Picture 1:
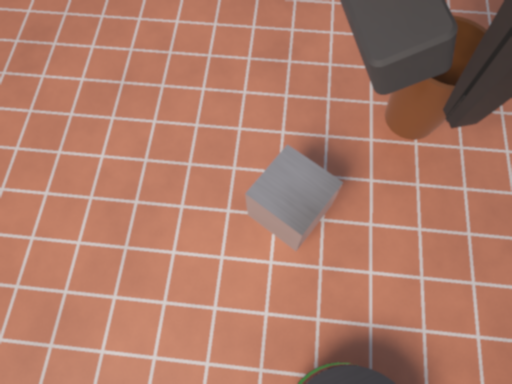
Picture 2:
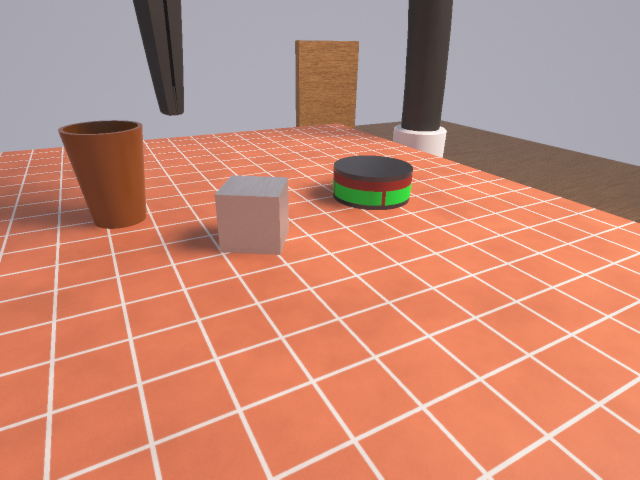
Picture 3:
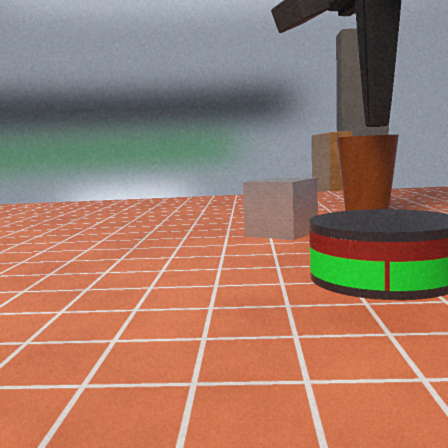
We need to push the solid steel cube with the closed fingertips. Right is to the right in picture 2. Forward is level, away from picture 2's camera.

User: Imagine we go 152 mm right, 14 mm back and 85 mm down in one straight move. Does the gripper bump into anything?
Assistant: No
